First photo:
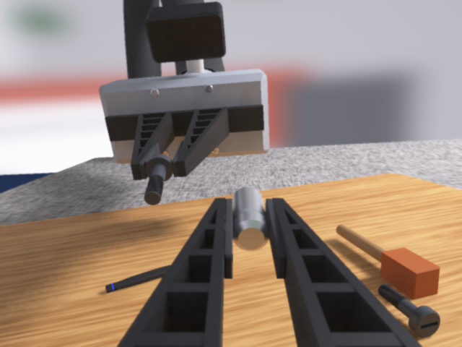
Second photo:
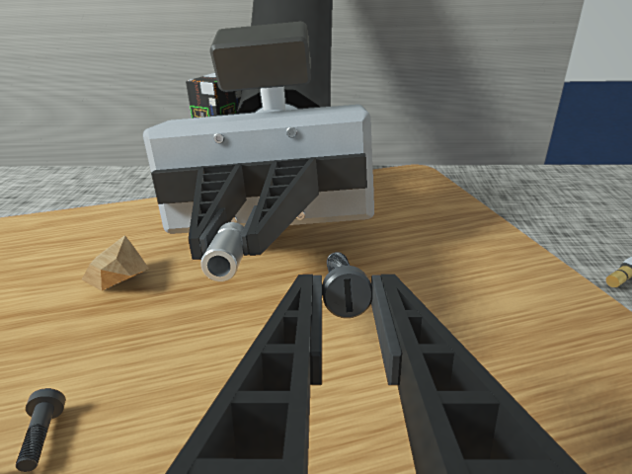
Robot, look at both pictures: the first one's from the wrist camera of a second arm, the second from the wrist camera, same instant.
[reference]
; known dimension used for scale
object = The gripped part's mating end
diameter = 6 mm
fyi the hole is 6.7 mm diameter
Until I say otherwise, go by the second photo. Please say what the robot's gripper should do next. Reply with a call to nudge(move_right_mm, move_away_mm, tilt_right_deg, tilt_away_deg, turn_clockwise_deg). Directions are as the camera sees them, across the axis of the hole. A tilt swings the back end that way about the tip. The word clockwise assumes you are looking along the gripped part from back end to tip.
nudge(-31.8, 9.7, -2, 8, 0)
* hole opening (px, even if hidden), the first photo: [247, 200]
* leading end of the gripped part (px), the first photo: [152, 198]
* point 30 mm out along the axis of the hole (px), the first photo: [244, 168]
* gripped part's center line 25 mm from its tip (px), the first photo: [160, 165]
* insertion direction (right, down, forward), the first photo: [0.00, 0.37, -0.93]
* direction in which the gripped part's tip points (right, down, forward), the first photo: [0.08, 0.48, -0.87]
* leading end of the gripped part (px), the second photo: [337, 262]
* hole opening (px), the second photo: [218, 266]
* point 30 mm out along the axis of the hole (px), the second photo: [189, 324]
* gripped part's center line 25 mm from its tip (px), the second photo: [348, 295]
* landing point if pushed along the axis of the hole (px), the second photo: [336, 259]
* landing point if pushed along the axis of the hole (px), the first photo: [151, 201]
